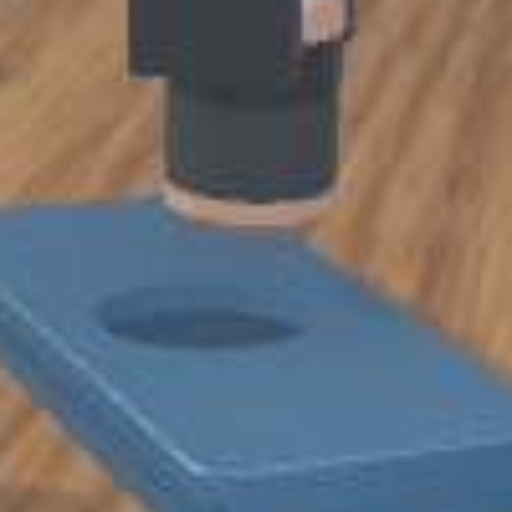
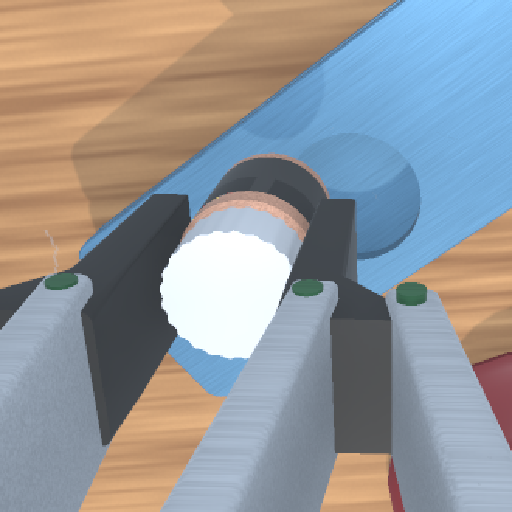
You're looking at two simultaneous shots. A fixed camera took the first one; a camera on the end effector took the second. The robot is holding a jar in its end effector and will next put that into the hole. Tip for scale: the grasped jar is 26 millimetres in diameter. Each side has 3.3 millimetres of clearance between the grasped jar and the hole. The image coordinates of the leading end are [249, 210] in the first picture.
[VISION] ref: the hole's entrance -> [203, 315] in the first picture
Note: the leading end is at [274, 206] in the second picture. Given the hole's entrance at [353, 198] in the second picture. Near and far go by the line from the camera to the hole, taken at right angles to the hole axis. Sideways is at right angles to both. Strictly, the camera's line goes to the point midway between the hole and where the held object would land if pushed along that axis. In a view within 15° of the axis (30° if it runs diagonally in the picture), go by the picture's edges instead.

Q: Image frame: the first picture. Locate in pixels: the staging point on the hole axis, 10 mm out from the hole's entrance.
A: [203, 249]
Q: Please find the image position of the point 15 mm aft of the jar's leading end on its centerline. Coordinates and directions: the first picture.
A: [252, 112]
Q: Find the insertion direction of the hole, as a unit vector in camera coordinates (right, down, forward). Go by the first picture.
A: [-0.03, 0.89, 0.46]
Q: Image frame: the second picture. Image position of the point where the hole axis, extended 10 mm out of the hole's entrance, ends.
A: [348, 214]
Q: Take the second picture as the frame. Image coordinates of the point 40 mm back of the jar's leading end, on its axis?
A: [240, 279]
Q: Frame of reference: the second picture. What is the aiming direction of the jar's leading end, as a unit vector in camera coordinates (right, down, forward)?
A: [-0.03, -0.36, 0.93]
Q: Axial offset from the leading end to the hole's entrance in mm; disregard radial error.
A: 12 mm
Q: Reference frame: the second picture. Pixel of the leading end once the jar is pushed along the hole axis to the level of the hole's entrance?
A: [284, 188]
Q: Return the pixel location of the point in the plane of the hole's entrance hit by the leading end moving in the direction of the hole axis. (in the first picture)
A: [248, 286]
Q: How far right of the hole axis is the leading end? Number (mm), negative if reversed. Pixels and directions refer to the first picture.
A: 7
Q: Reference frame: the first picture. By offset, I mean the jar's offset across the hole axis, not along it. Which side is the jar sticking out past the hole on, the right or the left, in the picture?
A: right
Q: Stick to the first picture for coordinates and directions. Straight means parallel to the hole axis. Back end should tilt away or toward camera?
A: away
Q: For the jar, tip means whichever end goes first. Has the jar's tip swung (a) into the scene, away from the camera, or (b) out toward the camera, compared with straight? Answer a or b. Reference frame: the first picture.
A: a
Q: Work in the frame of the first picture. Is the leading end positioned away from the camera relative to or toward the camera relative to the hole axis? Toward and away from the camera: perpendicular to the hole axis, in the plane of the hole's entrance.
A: Away
